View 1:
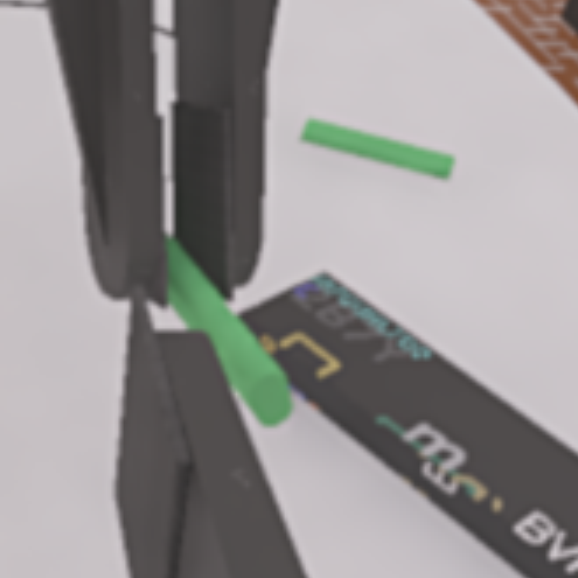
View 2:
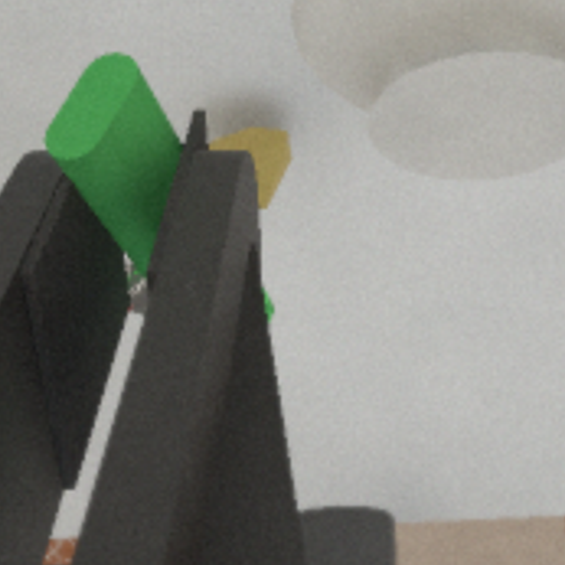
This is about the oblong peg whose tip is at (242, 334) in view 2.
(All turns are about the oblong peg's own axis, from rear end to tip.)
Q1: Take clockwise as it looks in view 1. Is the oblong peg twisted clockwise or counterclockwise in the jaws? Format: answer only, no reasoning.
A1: counterclockwise

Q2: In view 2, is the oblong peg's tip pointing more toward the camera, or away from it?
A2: away

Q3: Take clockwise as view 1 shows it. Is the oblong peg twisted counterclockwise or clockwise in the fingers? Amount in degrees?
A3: counterclockwise, 23 degrees
